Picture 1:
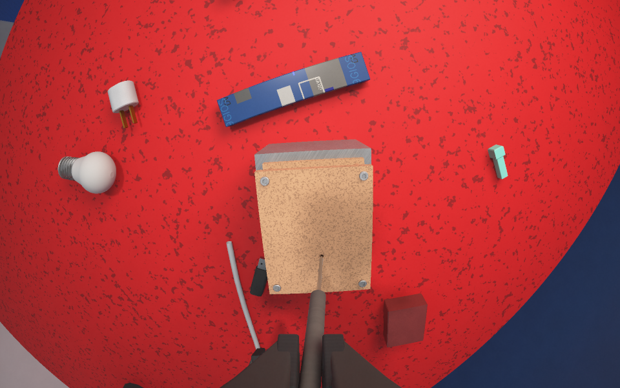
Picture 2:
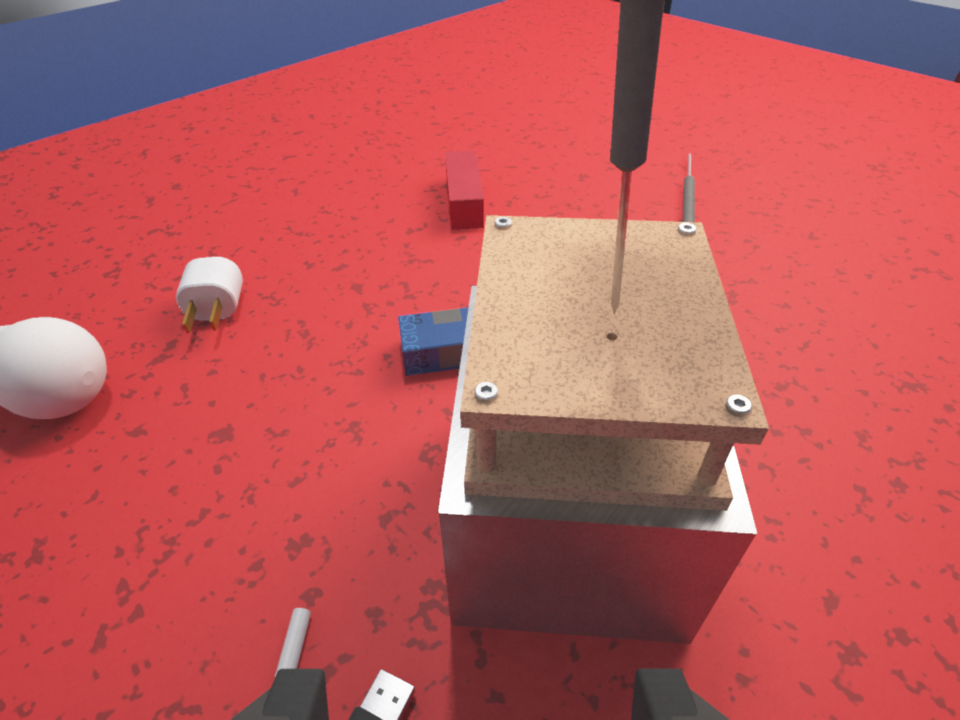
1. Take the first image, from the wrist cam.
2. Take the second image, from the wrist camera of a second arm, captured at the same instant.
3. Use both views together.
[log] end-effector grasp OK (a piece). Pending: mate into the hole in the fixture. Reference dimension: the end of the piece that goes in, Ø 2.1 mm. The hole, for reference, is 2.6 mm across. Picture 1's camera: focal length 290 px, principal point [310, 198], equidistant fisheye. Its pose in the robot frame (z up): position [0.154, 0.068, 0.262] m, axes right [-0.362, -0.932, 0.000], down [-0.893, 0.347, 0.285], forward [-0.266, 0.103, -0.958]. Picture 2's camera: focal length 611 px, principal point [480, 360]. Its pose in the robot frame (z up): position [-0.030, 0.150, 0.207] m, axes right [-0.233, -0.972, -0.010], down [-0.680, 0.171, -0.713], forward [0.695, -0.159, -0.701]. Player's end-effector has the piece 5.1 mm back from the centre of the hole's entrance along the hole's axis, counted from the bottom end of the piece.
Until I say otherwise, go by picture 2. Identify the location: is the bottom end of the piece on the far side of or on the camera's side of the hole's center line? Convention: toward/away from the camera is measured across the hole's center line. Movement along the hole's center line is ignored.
far side
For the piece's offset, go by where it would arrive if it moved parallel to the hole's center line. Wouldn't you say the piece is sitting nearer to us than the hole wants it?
No
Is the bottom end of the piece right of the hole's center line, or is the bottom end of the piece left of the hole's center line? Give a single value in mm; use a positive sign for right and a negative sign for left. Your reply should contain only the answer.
-0.5
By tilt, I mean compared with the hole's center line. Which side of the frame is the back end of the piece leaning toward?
Left
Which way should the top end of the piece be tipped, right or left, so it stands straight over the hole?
It should be tipped right.
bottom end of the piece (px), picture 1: [321, 256]
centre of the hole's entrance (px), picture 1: [321, 256]
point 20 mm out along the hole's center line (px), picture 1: [322, 273]
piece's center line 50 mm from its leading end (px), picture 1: [317, 308]
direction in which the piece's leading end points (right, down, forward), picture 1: [0.07, -0.29, 0.95]
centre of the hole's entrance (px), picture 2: [611, 336]
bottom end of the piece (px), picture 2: [614, 313]
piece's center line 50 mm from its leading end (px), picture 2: [632, 112]
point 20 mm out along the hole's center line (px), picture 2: [624, 271]
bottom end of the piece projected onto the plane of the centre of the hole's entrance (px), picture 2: [611, 329]
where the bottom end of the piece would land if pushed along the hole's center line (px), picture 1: [321, 252]
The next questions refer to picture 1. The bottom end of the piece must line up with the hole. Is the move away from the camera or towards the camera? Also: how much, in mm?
away, 2.8 mm
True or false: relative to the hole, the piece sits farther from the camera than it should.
False
